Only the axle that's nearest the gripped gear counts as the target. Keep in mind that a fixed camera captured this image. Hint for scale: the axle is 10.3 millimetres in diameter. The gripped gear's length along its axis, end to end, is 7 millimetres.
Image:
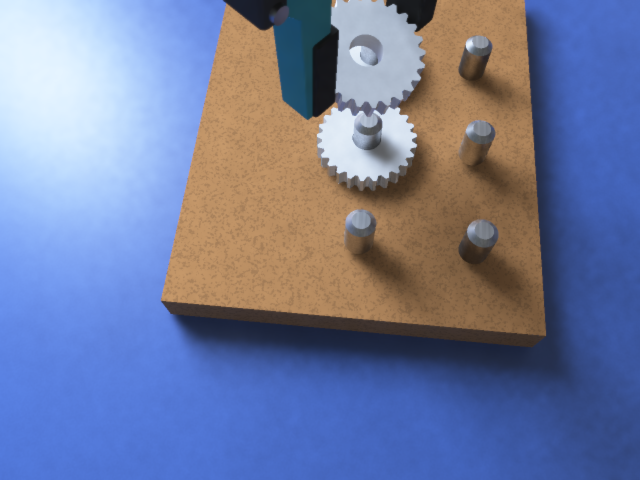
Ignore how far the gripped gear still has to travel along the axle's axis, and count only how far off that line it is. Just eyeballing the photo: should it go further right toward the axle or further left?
It should go further right.

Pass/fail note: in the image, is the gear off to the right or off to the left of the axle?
Off to the left

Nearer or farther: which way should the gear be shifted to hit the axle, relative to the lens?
Nearer

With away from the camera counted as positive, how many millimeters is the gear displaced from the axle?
2.9 mm

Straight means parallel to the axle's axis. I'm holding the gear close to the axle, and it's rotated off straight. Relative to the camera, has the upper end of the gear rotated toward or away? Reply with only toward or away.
toward

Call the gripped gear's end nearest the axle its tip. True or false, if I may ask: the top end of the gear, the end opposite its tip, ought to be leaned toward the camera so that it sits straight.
False

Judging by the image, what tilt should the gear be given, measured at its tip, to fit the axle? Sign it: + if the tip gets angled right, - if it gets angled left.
10°
